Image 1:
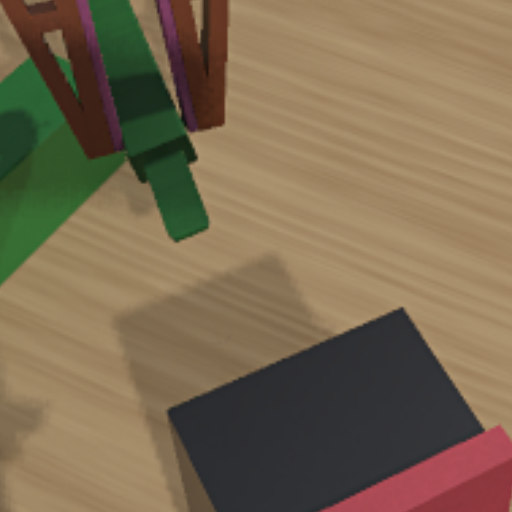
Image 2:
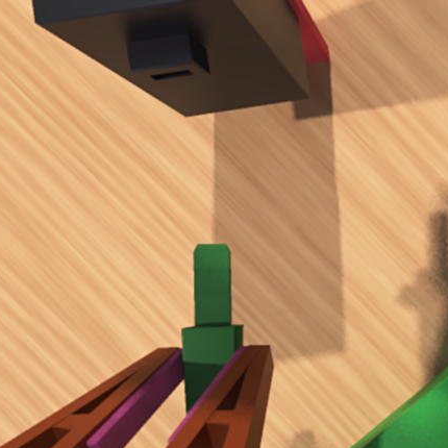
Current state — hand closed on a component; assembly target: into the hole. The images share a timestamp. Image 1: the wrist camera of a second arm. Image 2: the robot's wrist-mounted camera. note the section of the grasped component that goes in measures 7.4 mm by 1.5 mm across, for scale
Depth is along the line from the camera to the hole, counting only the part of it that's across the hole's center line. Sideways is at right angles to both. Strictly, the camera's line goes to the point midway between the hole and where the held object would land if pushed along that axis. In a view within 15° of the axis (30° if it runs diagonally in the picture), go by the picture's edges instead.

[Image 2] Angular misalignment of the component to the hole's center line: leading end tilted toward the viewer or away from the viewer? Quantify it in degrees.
3° toward
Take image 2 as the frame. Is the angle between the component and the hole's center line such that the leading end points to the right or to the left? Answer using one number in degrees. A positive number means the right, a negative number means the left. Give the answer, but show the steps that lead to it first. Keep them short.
Leading end at (212, 244)
20 mm back along its center line: (213, 333)
If it were straight, that would be at (224, 332)
The difference has a component of 11.2 px to the left
At about 5.0 px/mm, that's 11.2 / 5.0 = 2.2 mm
Its rear end leans asin(2.2 / 20) = 6° that way, so its leading end points to the right
=> 6
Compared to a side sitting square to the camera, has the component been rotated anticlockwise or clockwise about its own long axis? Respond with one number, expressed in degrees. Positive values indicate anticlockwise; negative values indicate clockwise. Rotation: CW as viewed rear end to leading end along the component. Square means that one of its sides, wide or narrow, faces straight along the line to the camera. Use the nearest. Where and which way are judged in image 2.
14
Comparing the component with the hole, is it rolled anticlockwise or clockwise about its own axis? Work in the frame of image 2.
Clockwise
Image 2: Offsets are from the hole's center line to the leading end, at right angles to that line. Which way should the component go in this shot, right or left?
It should go left.
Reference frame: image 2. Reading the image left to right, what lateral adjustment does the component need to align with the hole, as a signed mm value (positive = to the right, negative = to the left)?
-3.1 mm
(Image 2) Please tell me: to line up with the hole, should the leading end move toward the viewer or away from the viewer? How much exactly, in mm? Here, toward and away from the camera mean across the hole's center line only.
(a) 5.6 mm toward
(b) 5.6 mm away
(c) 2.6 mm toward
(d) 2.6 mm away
a
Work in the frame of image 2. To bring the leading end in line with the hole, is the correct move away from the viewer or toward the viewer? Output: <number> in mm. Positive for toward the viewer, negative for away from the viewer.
5.6
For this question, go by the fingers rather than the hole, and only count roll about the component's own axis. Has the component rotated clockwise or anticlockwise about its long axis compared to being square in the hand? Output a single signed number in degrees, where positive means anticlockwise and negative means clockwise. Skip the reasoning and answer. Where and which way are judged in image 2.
-12
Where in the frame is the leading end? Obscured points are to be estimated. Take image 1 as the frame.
(191, 234)
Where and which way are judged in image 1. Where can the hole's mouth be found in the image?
(281, 372)
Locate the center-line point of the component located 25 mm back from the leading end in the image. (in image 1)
(154, 133)
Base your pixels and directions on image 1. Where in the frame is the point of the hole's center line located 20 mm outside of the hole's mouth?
(227, 277)
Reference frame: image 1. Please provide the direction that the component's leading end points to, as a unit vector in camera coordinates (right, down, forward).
[0.37, 0.71, -0.60]
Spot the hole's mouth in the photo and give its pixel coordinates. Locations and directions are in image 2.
(171, 75)
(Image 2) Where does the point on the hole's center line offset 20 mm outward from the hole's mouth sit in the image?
(185, 167)
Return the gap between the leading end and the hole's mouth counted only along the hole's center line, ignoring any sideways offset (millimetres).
35.8
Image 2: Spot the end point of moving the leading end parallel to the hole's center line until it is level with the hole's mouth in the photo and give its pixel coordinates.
(189, 86)
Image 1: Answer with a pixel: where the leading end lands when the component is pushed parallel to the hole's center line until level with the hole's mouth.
(282, 395)
